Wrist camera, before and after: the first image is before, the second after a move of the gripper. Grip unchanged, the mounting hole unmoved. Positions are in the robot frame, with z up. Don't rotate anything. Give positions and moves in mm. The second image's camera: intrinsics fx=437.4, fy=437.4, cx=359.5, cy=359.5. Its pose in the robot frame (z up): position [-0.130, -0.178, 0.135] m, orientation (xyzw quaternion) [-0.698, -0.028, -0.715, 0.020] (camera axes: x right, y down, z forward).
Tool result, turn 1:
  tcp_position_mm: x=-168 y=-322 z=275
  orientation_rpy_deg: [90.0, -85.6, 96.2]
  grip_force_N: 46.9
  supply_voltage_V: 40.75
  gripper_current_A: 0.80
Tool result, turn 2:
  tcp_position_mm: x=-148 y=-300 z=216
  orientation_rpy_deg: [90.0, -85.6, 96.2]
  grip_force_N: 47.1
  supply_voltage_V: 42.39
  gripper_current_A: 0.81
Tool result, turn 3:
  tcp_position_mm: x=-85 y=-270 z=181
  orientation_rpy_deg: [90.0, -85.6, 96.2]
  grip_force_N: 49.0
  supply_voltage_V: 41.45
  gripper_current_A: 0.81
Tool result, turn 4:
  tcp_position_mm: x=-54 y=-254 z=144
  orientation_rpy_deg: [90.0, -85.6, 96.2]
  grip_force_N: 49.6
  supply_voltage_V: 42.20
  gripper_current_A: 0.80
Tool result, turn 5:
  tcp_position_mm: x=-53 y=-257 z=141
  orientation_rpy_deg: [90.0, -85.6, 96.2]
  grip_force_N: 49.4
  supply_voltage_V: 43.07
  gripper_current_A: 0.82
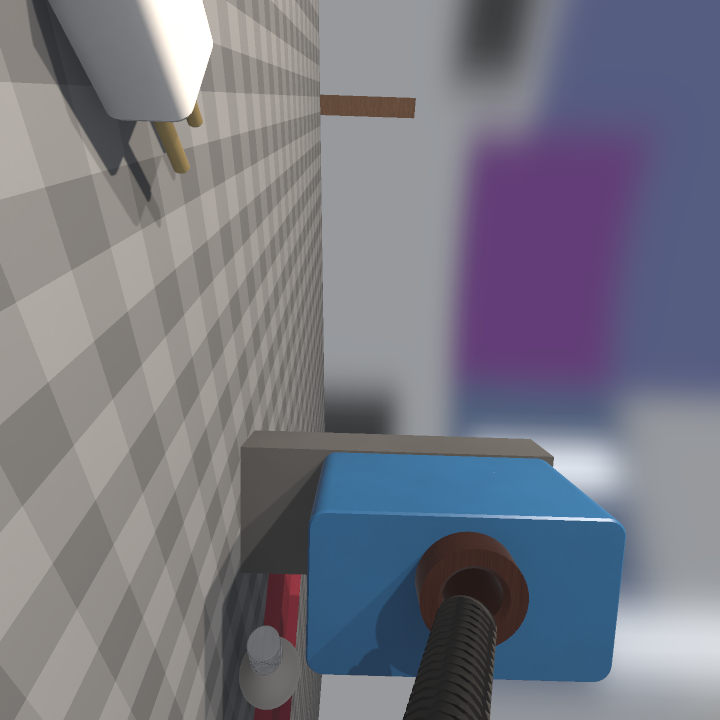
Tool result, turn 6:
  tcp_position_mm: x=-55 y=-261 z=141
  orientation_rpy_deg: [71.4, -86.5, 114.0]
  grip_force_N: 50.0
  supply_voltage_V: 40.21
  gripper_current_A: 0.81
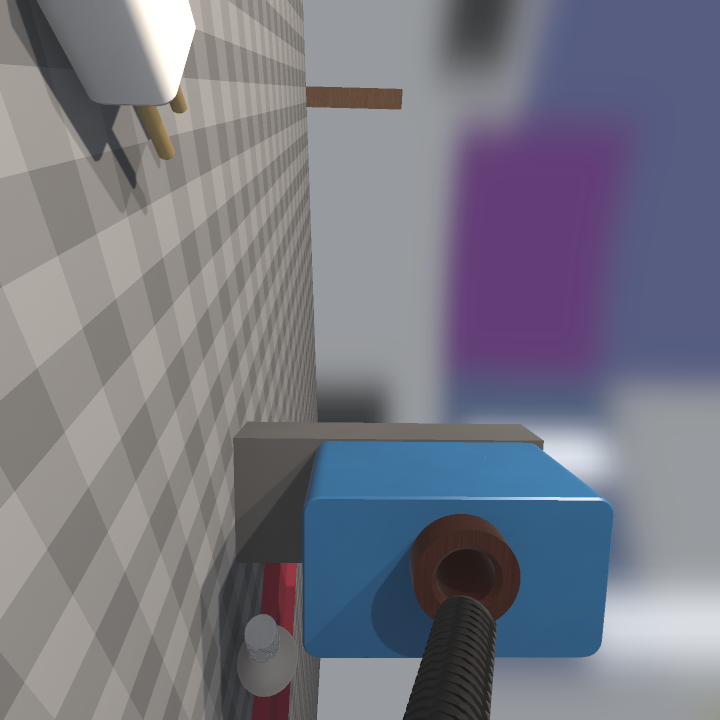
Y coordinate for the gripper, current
-261
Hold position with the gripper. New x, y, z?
x=-55 y=-261 z=141
